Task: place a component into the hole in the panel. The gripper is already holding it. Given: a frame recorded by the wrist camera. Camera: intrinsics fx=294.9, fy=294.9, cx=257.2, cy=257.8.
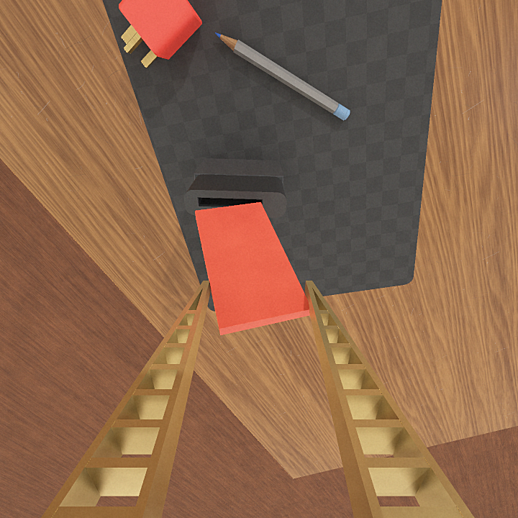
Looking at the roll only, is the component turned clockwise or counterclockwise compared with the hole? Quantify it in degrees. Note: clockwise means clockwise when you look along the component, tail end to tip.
2° counterclockwise

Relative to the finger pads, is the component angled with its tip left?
yes

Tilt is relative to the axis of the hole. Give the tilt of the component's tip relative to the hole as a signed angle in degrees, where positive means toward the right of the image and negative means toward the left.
-19°

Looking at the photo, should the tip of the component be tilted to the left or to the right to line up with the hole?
To the right.

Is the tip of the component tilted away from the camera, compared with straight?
No

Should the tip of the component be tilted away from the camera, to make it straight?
Yes
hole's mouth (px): (230, 203)
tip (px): (228, 209)
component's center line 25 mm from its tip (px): (236, 231)
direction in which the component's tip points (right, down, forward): [-0.27, -0.70, 0.67]
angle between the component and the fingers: 23°
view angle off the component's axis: 37°
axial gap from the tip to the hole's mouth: 13.6 mm
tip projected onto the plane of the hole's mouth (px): (230, 203)
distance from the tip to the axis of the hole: 0.0 mm
